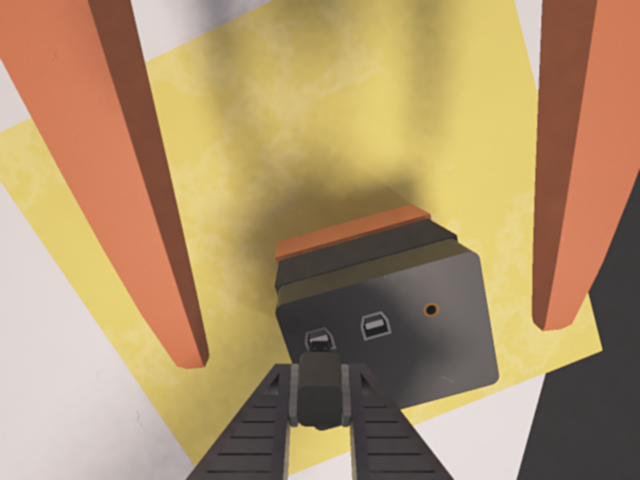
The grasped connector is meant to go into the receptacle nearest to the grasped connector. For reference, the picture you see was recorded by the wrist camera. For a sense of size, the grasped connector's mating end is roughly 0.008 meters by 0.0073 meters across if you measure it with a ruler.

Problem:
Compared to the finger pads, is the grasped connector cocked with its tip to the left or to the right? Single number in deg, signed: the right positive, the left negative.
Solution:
0

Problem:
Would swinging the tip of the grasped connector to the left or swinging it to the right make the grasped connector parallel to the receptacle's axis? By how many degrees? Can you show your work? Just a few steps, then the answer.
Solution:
Tip at [320, 349]
20 mm back along its center line: [320, 384]
If it were straight, that would be at [323, 387]
The difference has a component of 3.3 px to the left
At about 3.39 px/mm, that's 3.3 / 3.39 = 1.0 mm
Its back end leans asin(1.0 / 20) = 3° that way, so its tip points to the right
=> 3° left

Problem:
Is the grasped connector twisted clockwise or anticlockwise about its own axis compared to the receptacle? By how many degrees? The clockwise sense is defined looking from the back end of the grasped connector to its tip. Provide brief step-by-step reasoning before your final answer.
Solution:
Across its tip, its midline runs from [308, 349] to [331, 349]
Matched to the receptacle, that would run from [309, 352] to [331, 347]
So it's rolled about 16° clockwise
=> 16° clockwise
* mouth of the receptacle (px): [319, 340]
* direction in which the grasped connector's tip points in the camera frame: [0.00, -0.22, 0.98]
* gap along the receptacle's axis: 5.9 mm
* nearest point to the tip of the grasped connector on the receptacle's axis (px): [319, 349]
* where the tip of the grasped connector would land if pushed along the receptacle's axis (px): [319, 340]
